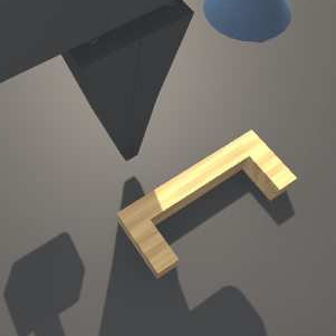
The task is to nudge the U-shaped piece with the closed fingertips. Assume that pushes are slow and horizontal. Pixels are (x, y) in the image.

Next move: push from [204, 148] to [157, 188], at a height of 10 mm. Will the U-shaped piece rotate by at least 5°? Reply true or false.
false
